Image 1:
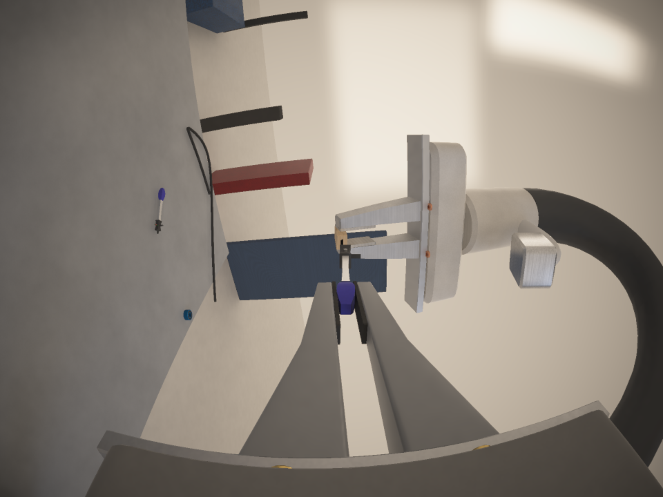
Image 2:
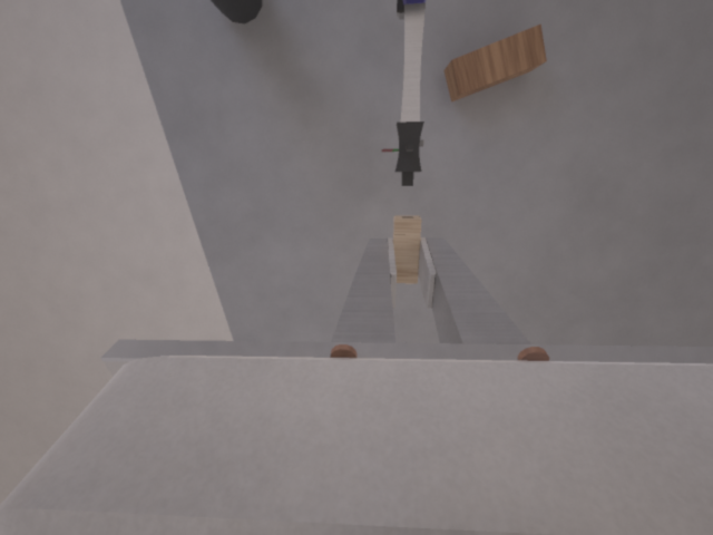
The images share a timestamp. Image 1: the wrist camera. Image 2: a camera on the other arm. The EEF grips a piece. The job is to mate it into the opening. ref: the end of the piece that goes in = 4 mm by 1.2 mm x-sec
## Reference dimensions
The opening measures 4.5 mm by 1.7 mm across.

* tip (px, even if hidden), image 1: (345, 249)
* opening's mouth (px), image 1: (341, 242)
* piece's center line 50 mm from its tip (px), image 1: (345, 286)
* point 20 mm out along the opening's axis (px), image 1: (344, 253)
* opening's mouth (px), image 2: (407, 217)
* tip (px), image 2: (407, 185)
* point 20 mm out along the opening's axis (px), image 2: (410, 156)
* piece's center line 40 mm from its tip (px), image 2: (413, 48)
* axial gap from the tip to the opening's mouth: 10.8 mm
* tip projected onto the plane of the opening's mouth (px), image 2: (405, 217)
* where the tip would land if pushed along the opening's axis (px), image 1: (343, 243)
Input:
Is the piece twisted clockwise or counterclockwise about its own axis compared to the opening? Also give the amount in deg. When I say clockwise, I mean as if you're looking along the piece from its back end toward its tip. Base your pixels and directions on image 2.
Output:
Hard to tell from this view: probably between 17° clockwise and 19° counterclockwise. I'd look again from closer, or from another side.
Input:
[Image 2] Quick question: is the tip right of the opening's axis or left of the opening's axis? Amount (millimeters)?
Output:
left, 0.5 mm
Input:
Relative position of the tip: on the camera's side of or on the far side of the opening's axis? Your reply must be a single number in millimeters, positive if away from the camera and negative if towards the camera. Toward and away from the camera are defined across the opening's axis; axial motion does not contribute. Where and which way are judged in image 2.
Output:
-1.2
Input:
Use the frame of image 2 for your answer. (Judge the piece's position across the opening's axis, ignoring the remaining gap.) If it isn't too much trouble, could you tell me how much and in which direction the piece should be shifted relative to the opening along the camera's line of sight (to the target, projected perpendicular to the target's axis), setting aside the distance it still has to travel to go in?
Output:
1.2 mm away from the camera
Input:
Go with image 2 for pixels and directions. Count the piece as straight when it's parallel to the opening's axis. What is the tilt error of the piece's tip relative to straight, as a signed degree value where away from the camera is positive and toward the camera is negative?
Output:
-4°
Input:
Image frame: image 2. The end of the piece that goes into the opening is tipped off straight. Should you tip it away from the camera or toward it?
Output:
away
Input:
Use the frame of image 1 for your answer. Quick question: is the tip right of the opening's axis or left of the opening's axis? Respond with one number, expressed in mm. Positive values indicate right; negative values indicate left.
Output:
1.0
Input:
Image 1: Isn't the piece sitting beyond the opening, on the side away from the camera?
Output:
Yes
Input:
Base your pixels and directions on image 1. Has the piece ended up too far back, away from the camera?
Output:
Yes
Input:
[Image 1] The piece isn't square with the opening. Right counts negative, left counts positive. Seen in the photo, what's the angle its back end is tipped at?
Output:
4°
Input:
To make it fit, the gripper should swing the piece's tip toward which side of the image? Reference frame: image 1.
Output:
Left
